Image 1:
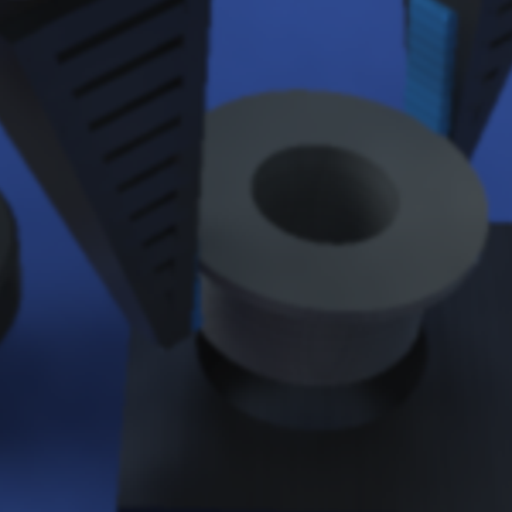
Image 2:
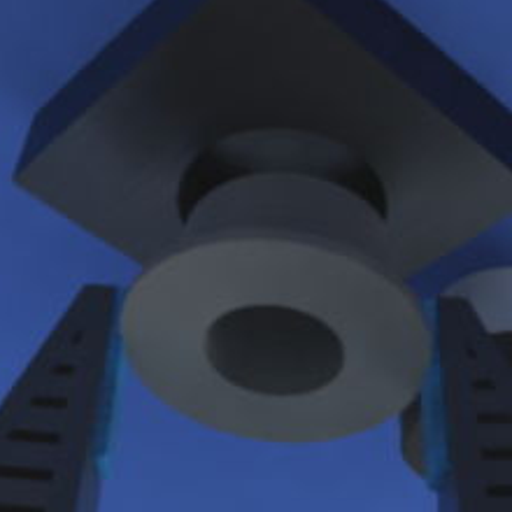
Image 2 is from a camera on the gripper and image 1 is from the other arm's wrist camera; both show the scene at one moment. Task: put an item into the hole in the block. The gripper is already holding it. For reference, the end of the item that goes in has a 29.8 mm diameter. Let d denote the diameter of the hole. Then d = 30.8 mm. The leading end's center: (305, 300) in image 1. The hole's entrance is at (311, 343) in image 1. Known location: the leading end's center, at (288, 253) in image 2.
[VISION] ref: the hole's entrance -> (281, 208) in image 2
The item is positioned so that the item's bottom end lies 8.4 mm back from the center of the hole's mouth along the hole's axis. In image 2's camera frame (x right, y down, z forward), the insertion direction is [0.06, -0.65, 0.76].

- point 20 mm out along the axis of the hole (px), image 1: (321, 229)
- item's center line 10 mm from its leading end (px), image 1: (316, 243)
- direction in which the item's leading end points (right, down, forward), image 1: [-0.12, 0.69, 0.72]
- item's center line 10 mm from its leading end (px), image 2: (280, 305)
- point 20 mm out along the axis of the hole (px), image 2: (272, 315)
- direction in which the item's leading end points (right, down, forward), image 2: [0.10, -0.61, 0.79]
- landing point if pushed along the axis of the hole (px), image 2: (291, 210)
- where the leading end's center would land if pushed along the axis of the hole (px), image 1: (302, 346)
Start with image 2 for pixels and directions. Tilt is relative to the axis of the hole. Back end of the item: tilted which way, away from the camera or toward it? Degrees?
Toward the camera, 3°
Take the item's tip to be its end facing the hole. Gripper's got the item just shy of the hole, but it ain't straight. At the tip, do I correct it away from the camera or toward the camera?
Toward
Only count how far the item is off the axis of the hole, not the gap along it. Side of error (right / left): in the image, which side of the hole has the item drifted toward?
Right
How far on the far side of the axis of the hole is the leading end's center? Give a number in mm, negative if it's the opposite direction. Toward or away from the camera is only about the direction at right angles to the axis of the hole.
+0.3
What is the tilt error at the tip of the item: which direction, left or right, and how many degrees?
Right, 3°
